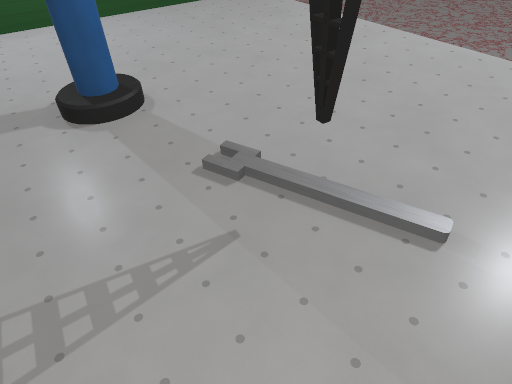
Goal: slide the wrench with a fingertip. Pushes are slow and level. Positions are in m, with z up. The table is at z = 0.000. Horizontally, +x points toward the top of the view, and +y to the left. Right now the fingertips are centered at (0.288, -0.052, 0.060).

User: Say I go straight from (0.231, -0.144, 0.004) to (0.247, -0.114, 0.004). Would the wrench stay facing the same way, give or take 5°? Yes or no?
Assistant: Yes
